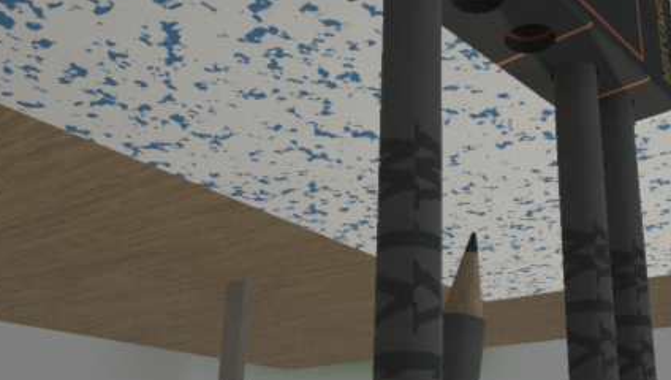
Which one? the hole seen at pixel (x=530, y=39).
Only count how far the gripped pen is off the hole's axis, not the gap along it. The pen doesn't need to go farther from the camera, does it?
No, it doesn't.
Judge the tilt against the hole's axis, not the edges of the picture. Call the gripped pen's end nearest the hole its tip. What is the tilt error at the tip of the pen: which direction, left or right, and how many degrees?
Right, 8°
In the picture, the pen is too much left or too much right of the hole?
Too much left
